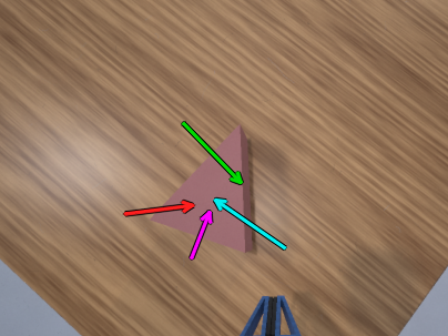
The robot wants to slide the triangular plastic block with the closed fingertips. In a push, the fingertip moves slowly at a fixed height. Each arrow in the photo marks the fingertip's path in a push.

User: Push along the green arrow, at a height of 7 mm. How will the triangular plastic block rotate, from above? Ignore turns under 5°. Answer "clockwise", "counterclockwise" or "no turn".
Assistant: clockwise
